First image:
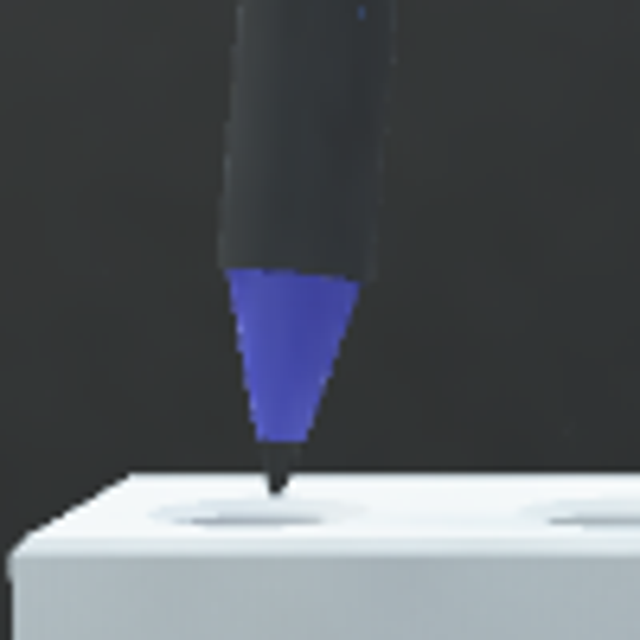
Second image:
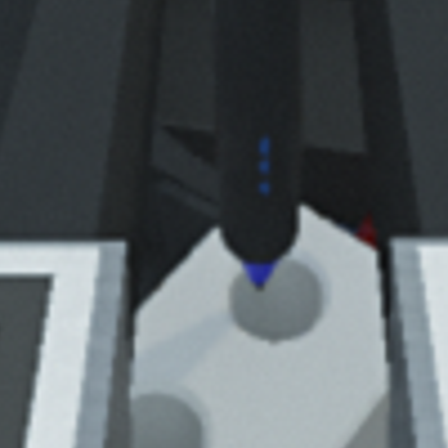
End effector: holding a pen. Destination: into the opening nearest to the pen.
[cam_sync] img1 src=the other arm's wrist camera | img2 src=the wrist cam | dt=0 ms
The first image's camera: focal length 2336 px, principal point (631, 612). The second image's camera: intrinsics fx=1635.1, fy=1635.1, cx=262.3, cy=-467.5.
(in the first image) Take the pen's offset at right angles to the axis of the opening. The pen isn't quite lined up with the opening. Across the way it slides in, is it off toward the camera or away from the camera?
toward
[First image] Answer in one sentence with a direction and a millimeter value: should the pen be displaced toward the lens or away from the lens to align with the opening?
It should be displaced 1.6 mm away from the lens.
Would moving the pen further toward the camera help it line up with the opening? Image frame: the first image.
No
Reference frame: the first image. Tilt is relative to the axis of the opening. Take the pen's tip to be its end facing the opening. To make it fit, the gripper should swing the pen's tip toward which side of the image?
Right
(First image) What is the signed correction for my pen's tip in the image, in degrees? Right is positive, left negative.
7°
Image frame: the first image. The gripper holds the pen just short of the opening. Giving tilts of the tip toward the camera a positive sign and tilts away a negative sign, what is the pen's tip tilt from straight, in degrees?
+5°
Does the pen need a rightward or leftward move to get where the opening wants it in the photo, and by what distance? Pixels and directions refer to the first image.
Leftward, 1.0 mm
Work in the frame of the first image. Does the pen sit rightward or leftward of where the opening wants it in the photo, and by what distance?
Rightward, 1.0 mm
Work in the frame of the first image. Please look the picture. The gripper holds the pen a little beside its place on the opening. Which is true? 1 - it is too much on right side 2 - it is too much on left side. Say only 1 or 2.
1
